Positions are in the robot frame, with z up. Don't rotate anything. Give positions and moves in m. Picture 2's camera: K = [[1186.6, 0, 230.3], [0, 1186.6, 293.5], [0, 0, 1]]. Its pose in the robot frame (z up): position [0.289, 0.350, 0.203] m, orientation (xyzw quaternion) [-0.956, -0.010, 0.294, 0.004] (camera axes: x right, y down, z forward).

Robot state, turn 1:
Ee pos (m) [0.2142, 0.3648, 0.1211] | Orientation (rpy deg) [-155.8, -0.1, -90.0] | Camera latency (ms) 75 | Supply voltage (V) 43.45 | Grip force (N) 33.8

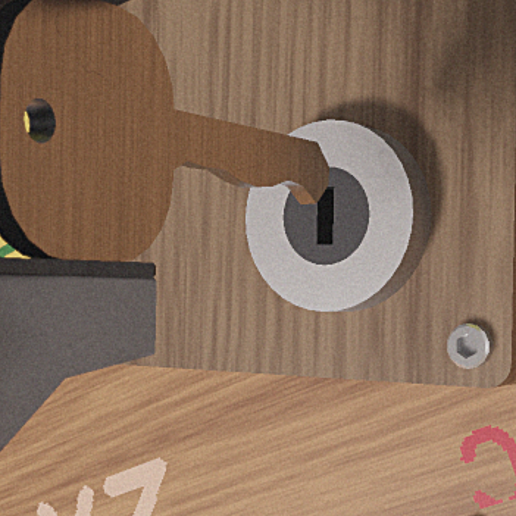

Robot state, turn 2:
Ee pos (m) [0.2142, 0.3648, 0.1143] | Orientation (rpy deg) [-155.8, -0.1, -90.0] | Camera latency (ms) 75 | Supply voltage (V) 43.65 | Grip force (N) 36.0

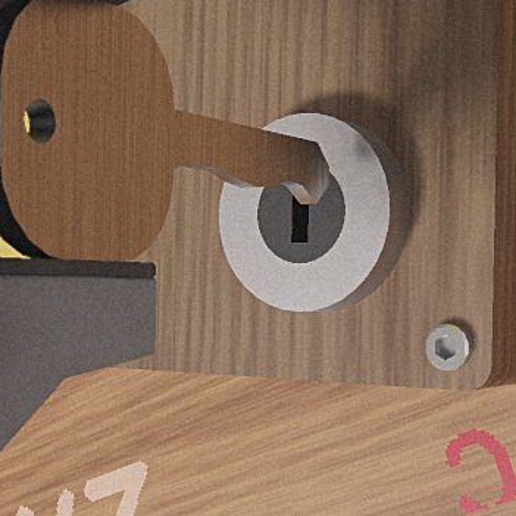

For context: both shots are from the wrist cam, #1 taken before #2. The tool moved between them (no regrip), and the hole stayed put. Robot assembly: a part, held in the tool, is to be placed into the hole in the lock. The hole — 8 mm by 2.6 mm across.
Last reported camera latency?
75 ms
